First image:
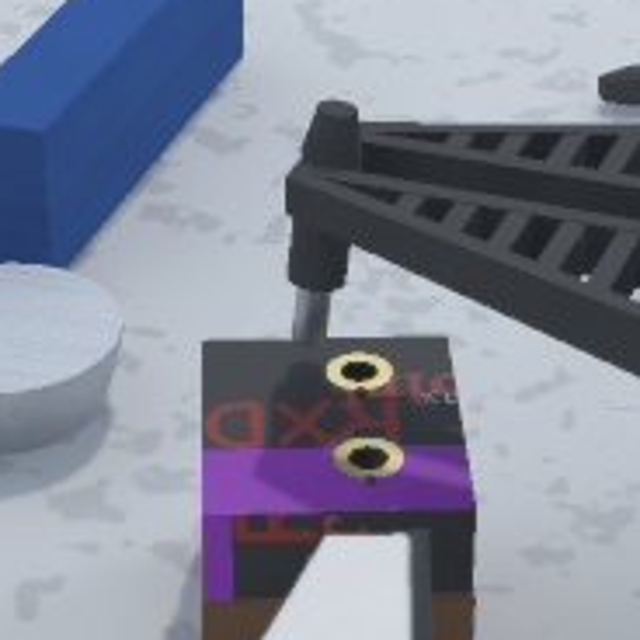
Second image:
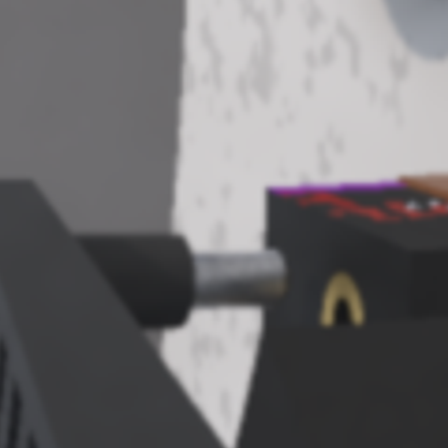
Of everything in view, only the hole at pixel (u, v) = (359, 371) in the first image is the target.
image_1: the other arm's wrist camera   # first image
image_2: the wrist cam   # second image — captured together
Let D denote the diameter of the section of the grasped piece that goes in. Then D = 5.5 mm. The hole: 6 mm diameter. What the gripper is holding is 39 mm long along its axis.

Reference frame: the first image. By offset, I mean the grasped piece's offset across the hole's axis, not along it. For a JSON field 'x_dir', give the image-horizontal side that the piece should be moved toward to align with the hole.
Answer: right
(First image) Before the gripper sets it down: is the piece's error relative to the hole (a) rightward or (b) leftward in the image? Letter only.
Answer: b
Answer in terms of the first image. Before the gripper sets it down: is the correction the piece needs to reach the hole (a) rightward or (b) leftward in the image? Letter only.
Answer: a
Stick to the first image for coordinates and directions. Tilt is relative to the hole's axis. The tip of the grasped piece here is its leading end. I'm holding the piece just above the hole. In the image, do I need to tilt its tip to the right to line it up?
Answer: Yes
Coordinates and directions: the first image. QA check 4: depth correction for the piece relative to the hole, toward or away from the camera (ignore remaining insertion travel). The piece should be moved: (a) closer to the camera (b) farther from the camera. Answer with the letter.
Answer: a
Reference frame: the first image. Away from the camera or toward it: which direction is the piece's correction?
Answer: Toward the camera.
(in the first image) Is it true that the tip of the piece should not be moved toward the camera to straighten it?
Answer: Yes
